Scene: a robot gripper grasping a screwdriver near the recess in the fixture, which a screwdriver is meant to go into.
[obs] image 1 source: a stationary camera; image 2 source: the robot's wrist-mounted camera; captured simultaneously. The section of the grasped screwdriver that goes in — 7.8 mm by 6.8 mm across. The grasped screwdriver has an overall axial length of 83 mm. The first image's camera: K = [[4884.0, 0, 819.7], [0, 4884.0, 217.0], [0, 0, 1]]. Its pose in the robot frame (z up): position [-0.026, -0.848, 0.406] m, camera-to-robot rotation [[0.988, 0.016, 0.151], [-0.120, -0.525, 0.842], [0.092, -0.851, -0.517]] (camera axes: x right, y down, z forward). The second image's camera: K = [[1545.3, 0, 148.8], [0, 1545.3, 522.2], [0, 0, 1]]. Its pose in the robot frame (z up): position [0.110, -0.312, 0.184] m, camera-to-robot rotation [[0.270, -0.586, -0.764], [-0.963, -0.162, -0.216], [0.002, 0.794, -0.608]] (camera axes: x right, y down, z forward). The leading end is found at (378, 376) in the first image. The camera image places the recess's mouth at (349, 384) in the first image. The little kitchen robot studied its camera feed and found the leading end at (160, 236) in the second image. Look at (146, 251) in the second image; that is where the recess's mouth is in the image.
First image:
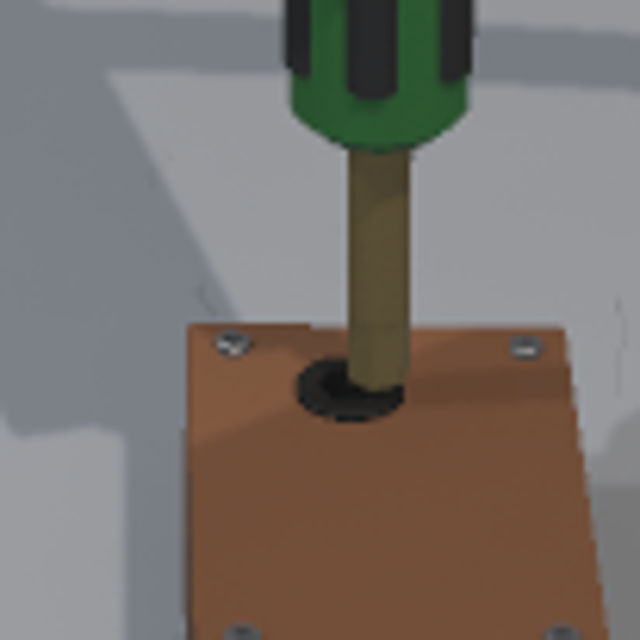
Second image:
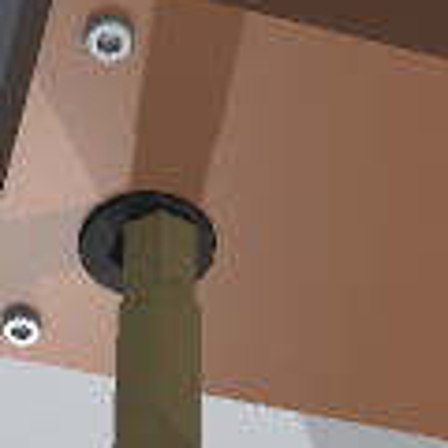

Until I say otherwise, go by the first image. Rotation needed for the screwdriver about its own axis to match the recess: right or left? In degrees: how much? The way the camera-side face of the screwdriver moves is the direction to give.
15° left
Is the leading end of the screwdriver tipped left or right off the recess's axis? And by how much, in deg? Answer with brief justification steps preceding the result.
Leading end at (378, 376)
50 mm back along its center line: (379, 24)
If it were straight, that would be at (397, 25)
The difference has a component of 18.3 px left
At about 8.45 px/mm, that's 18.3 / 8.45 = 2.2 mm
Its tail end leans asin(2.2 / 50) = 3° that way, so its leading end points right
So: 3° right
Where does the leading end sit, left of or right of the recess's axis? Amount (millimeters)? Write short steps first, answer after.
Leading end at (378, 376), recess at (349, 384)
Gap along the axis ≈ 1.5 mm
Pushed straight in, it lands at (378, 386)
Its miss has a component of 28.4 px right
Scale that way ≈ 8.08 px/mm
Offset = 28.4 / 8.08 = 3.5 mm
So: 3.5 mm right
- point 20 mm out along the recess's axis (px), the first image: (356, 247)
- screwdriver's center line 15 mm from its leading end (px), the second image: (158, 353)
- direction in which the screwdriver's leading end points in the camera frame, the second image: [0.01, -0.82, 0.58]
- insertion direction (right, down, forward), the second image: [0.00, -0.79, 0.61]
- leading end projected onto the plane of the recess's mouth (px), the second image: (160, 226)
